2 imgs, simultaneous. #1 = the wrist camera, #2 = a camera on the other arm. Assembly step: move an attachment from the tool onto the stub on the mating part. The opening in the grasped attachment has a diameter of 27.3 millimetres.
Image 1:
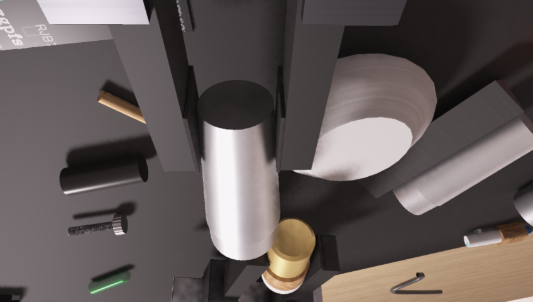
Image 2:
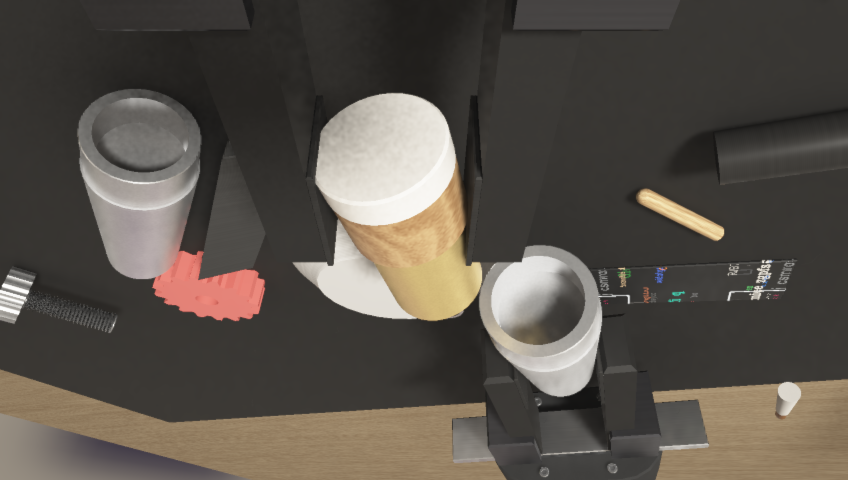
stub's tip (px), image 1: (292, 237)
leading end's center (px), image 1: (244, 229)
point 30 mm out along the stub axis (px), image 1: (299, 213)
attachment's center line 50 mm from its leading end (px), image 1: (240, 166)
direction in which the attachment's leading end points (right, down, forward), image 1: [0.00, 0.68, 0.73]
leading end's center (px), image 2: (537, 299)
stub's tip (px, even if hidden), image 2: (437, 281)
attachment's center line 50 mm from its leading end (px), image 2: (551, 341)
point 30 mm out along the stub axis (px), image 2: (457, 325)
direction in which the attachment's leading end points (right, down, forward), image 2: [-0.27, -0.39, -0.88]
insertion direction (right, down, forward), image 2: [-0.23, -0.52, -0.82]
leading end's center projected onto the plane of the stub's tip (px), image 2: (533, 275)
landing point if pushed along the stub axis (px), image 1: (244, 240)

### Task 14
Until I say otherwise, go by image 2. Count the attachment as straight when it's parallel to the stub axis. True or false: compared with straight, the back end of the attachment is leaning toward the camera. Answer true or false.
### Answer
false

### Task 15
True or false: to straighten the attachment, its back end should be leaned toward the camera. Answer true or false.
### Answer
true

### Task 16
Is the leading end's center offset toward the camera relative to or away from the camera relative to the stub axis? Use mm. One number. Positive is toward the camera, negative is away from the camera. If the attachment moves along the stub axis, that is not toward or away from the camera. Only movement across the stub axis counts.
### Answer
+6.9

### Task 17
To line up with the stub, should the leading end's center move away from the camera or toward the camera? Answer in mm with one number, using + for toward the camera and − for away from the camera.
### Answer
-6.9

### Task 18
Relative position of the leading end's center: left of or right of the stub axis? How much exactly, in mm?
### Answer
right, 25.8 mm

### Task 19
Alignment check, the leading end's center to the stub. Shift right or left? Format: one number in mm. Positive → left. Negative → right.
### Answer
+25.8

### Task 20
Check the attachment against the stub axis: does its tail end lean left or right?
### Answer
right

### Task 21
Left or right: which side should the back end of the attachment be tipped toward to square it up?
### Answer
Left
